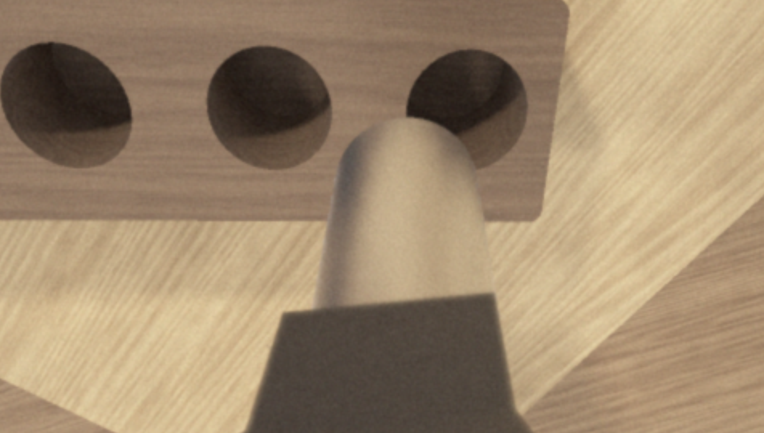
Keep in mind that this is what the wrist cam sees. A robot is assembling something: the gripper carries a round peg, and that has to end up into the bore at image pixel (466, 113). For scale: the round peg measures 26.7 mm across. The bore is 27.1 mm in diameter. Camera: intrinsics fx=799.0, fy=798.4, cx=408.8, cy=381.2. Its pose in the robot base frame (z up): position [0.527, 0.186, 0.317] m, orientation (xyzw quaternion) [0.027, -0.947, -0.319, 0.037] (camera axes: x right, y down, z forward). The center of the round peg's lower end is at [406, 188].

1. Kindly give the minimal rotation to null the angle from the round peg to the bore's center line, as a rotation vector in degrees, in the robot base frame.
[0, -3, 0]

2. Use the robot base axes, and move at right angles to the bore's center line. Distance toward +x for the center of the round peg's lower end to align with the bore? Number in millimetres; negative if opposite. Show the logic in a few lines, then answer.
Move to the right ≈ 15.2 mm, along [-0.95, -0.30, 0.00]
Move further from the camera ≈ 1.4 mm, along [-0.30, 0.95, 0.00]
x: 15.2 × -0.95 + 1.4 × -0.3 = -14.9 mm
Answer: -14.9

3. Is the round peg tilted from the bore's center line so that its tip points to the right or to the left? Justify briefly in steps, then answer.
Tip at [406, 188]
30 mm back along its center line: [405, 267]
If it were straight, that would be at [415, 267]
The difference has a component of 9.9 px to the left
At about 6.34 px/mm, that's 9.9 / 6.34 = 1.6 mm
Its back end leans asin(1.6 / 30) = 3° that way, so its tip points to the right
Answer: Right

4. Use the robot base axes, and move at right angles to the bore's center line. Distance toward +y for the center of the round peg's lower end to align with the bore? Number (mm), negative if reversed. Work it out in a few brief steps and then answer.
Move to the right ≈ 15.2 mm, along [-0.95, -0.30, 0.00]
Move further from the camera ≈ 1.4 mm, along [-0.30, 0.95, 0.00]
y: 15.2 × -0.3 + 1.4 × 0.95 = -3.2 mm
Answer: -3.2
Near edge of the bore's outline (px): [454, 51]
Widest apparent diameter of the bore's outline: 126 px
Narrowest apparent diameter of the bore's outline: 118 px
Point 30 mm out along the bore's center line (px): [484, 166]
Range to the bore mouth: 18.6 cm
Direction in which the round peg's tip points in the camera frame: [0.00, -0.61, 0.79]
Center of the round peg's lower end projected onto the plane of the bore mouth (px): [398, 123]
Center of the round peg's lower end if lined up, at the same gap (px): [487, 175]
